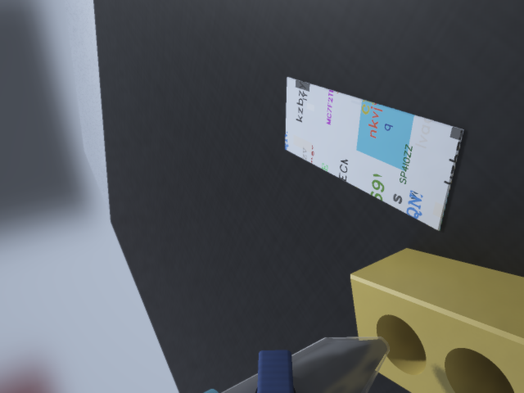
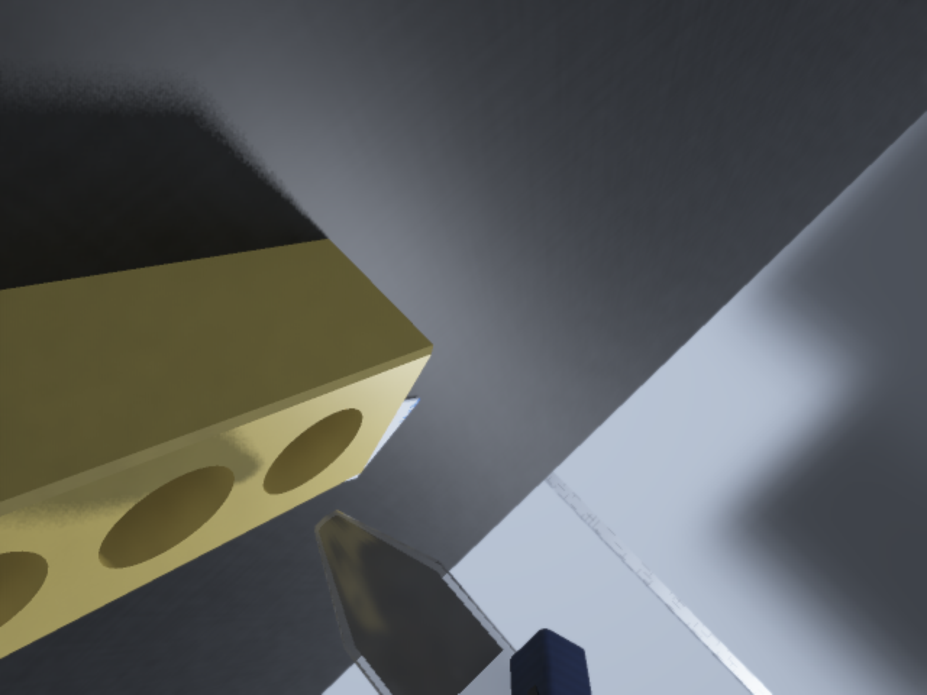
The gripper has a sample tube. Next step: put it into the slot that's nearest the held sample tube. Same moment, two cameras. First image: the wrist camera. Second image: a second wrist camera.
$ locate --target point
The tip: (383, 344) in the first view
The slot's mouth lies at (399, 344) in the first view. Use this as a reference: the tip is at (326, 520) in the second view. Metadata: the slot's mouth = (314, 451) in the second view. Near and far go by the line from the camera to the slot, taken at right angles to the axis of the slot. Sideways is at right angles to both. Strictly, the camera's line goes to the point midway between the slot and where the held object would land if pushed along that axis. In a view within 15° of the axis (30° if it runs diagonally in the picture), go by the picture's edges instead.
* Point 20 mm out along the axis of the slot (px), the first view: (358, 369)
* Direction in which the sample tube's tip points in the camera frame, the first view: [0.84, -0.25, 0.47]
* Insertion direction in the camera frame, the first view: [0.84, -0.25, 0.47]
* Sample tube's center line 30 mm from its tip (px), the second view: (435, 655)
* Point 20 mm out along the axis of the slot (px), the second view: (384, 534)
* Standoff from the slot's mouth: 10.4 mm
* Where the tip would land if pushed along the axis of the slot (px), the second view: (291, 478)
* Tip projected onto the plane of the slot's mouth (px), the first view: (404, 331)
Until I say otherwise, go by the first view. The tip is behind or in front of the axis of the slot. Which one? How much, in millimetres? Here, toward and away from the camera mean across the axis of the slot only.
In front, 6.4 mm
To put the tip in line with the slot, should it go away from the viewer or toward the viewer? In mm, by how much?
Away, 6.4 mm
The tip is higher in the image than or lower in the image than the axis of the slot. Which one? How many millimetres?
Higher, 2.6 mm
